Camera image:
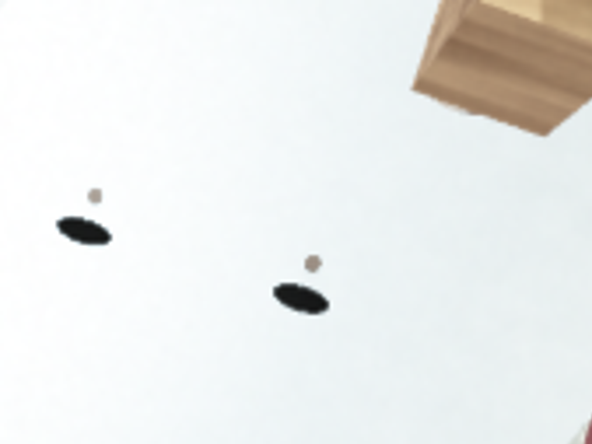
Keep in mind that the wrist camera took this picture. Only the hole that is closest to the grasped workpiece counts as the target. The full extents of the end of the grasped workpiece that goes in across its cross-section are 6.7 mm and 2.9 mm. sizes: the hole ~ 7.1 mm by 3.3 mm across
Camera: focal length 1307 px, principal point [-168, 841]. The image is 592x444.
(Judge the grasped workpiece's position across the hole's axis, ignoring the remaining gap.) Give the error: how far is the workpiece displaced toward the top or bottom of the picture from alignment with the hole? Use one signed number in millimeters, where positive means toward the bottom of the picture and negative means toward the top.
+1 mm
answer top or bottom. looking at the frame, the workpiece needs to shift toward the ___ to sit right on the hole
top
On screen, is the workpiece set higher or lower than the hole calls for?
lower
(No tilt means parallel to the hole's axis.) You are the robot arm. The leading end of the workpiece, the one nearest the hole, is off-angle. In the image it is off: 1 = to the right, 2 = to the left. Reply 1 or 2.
2
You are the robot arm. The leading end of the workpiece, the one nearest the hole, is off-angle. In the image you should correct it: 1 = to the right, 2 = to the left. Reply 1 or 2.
1
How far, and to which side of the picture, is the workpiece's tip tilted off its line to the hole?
3° to the left
